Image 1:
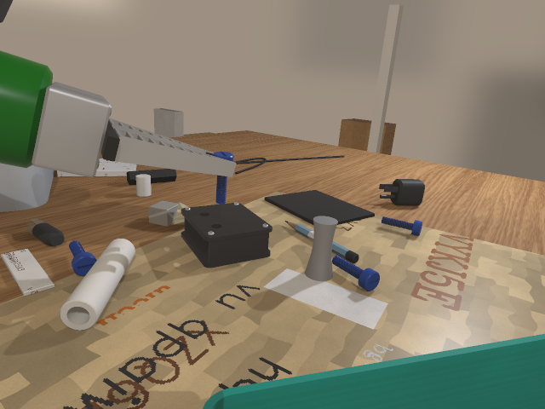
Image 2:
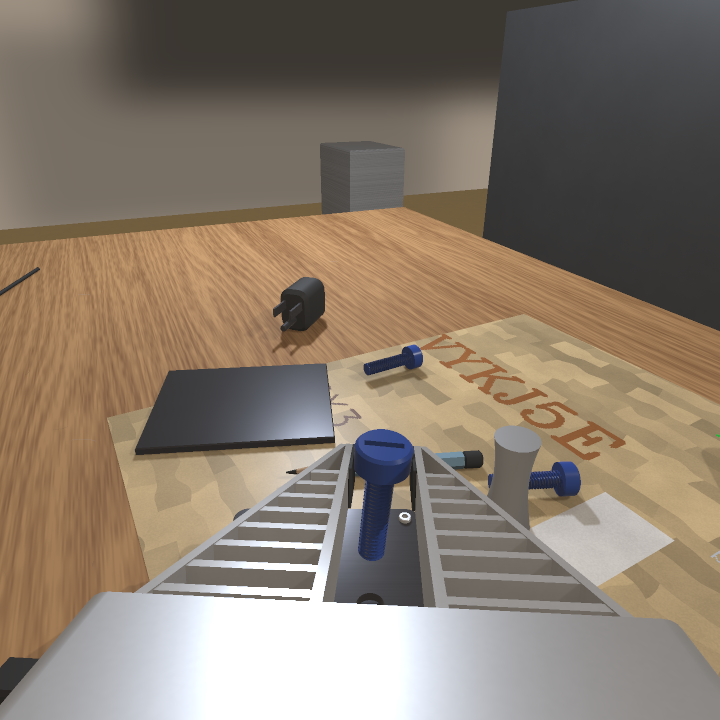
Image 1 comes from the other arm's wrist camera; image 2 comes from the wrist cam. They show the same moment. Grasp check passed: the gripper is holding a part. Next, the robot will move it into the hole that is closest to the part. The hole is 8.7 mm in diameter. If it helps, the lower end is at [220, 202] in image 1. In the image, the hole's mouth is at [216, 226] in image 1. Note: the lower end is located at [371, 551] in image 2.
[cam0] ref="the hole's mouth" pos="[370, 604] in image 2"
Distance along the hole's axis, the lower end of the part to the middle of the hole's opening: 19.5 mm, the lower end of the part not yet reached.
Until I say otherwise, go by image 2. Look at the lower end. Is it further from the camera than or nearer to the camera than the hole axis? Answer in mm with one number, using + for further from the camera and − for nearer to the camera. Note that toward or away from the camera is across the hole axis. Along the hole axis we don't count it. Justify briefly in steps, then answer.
Image 2: lower end at [371, 551], hole at [370, 604]
Image 1: lower end at [220, 202], hole at [216, 226]
Let g be the gap along the axis, d the offset away from image 2's camera, and s the offset to the right in image 2
s ≈ 0.0 mm
In image 2 it looks 14.2 mm out along the axis: 0.62 g + 0.78 d = 14.2
In image 1 it looks 18.4 mm out along the axis: 0.93 g + 0.13 d - 0.35 s = 18.4
Solving: g = 19.4 mm, d = 2.8 mm
Answer: +2.8
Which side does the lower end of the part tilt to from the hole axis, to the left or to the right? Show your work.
Lower end at [371, 551]
30 mm back along its center line: [381, 469]
If it were straight, that would be at [372, 468]
The difference has a component of 8.7 px to the right
At about 3.78 px/mm, that's 8.7 / 3.78 = 2.3 mm
Its top leans asin(2.3 / 30) = 4° that way, so its lower end points to the left
Answer: left
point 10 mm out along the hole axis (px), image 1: [217, 214]
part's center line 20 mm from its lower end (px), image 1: [222, 177]
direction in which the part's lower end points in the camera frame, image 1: [-0.11, 0.92, 0.38]
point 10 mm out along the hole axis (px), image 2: [370, 581]
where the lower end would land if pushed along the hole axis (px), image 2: [370, 597]
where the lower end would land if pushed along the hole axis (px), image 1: [220, 225]
